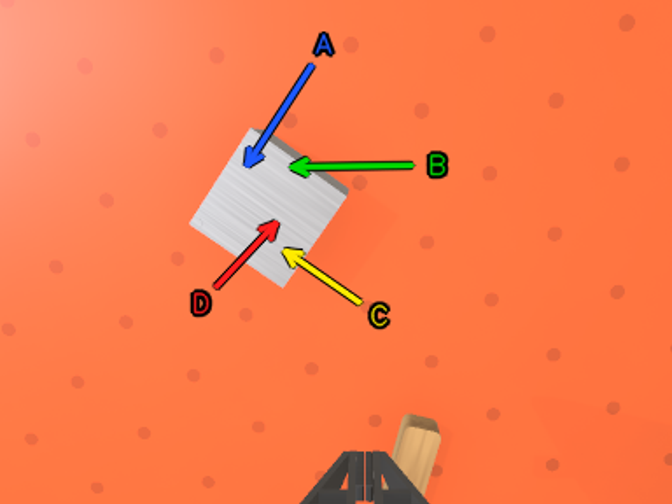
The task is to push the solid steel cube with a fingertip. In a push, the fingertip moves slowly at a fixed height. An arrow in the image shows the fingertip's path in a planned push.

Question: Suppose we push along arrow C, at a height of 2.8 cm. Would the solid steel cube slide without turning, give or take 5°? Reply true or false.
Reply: false
